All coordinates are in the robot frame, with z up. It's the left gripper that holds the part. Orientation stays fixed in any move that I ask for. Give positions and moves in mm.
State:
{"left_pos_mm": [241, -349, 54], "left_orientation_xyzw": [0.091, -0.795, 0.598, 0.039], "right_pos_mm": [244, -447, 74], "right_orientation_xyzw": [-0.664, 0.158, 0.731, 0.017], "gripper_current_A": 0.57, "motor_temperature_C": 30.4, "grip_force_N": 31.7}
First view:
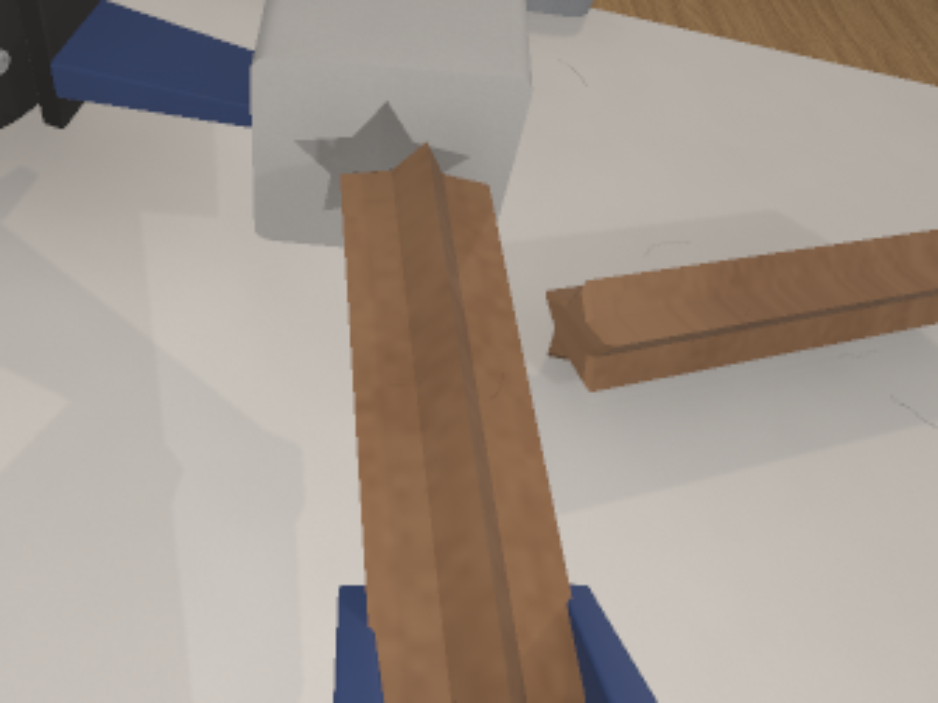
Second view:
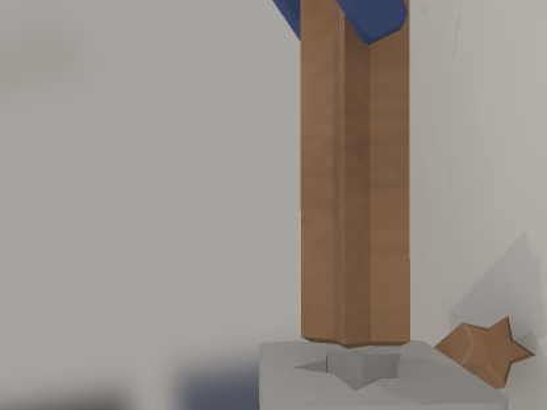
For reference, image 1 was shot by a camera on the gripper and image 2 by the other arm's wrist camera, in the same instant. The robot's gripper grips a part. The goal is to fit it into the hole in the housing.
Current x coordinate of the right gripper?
244

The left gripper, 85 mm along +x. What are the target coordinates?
[326, -349, 54]
